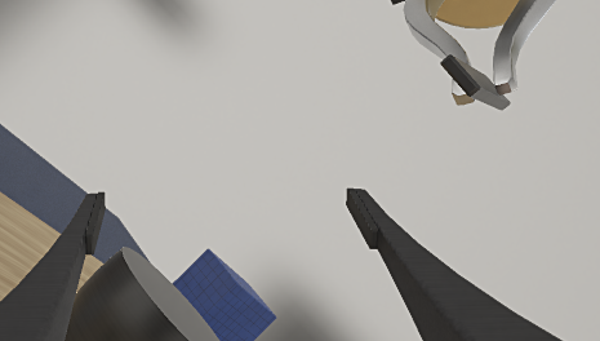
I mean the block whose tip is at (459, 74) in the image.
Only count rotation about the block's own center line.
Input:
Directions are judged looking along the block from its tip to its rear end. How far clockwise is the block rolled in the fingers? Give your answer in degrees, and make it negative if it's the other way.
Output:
-24
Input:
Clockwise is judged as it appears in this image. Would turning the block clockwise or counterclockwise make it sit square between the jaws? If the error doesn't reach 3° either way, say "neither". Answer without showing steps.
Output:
clockwise
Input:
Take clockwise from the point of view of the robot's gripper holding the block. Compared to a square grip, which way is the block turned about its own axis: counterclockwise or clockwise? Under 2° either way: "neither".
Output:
clockwise
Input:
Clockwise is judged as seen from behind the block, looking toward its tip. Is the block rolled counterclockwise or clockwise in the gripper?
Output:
clockwise
